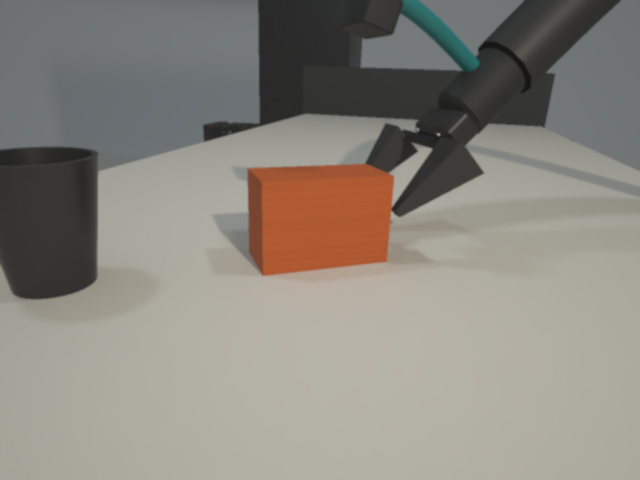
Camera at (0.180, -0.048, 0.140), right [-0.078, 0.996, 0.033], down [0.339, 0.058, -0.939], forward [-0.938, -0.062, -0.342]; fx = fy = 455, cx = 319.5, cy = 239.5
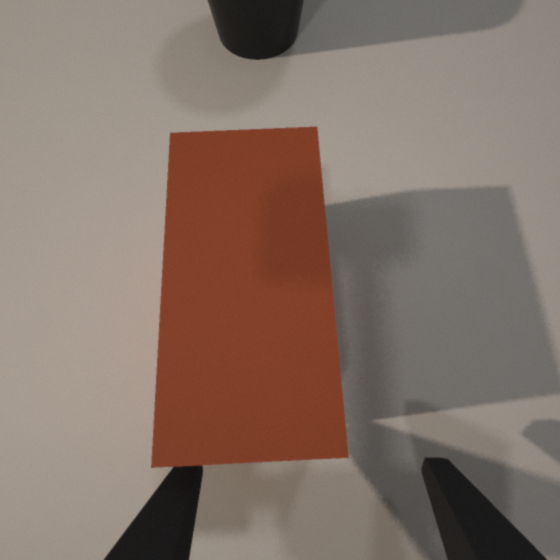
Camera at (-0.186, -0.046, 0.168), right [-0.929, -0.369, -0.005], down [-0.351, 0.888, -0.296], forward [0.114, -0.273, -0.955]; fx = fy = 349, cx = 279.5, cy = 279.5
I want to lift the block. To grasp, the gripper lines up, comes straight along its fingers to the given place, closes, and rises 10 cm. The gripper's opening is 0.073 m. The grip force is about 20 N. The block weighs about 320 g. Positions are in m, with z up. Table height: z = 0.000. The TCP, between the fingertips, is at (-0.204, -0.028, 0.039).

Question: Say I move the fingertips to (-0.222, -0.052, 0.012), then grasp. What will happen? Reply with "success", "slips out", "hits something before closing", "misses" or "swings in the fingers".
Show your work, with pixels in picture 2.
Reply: Open fingertips: (279, 410) and (454, 409)
Their height above the table: 0.012 m
Way in: a finger hits the block at (265, 437).
Answer: hits something before closing
